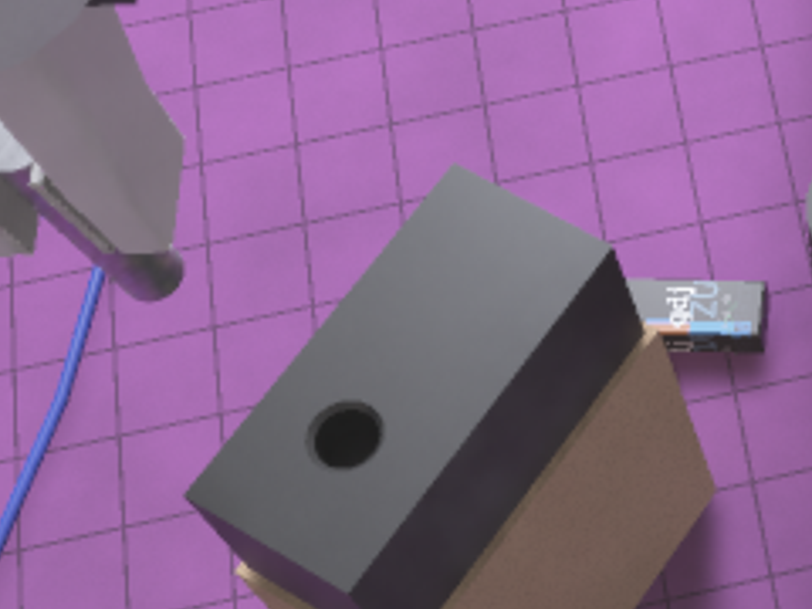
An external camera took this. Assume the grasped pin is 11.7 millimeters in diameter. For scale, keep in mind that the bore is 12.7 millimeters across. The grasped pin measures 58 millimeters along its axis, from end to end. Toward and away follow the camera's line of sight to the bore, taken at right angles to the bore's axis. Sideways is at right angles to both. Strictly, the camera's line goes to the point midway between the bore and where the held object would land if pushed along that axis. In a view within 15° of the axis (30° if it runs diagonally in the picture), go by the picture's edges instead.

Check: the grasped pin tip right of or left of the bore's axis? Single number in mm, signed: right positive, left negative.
-10.6
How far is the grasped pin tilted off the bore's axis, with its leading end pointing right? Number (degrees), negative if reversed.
5
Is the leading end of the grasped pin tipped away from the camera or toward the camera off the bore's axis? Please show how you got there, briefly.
If it were straight, the grasped pin would be seen about 37° from end-on
It's seen about 31° from end-on
Its back end leans 37 - 31 = 6° toward the camera, so its leading end points away from the camera
Final answer: away
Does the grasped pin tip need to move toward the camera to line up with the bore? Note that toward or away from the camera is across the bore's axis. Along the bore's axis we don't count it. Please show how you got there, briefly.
Leading end at [153, 272], bore at [344, 436]
Gap along the axis ≈ 32.9 mm
Pushed straight in, it lands at [215, 354]
Its miss has a component of 140.2 px away from the camera
Scale that way ≈ 4.39 px/mm
Offset = 140.2 / 4.39 = 31.9 mm
Final answer: yes
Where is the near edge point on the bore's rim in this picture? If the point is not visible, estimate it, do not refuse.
[362, 459]
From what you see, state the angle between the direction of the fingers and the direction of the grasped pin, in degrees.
0°
